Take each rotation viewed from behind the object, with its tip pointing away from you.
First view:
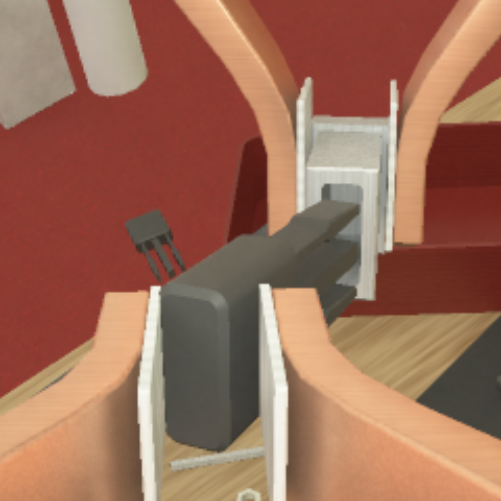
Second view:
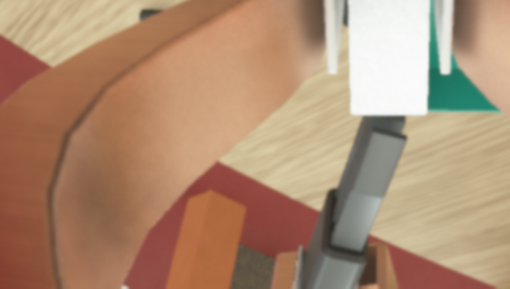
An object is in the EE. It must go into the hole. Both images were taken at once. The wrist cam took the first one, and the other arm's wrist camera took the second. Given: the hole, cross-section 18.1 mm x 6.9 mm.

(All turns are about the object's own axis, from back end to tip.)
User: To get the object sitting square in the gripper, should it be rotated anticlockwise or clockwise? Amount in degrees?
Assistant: 0°
